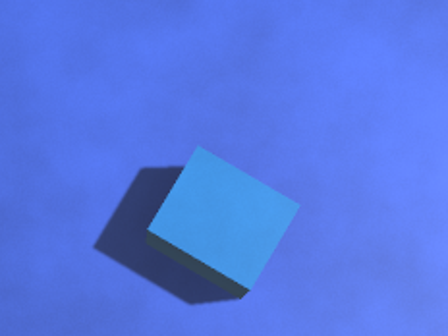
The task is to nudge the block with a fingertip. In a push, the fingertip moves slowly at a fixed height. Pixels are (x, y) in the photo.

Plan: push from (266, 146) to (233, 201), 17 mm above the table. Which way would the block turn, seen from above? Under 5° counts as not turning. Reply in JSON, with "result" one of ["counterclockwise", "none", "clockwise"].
{"result": "none"}

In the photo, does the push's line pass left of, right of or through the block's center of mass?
Through it

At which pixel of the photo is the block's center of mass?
(219, 225)

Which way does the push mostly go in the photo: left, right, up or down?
down
